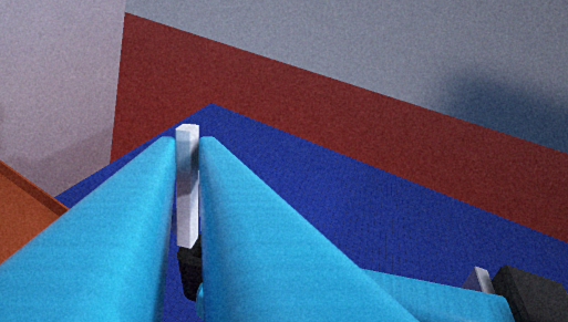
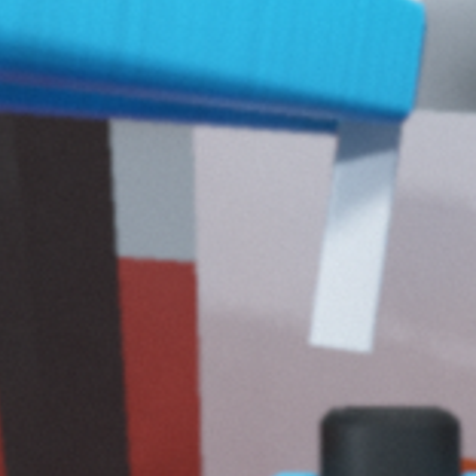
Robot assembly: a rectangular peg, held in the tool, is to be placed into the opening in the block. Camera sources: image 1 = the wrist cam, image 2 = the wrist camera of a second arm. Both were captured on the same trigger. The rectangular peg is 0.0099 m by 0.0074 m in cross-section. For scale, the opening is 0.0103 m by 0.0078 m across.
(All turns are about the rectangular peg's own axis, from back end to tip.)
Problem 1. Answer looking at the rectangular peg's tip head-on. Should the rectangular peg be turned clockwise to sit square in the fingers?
Yes

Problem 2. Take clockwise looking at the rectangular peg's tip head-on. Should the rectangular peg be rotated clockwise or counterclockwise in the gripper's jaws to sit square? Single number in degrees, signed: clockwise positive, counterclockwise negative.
20

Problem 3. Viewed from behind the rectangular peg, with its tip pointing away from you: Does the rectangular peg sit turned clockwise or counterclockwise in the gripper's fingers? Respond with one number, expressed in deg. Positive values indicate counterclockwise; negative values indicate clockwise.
-20

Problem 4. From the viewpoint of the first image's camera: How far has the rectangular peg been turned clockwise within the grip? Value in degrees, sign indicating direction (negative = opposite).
20
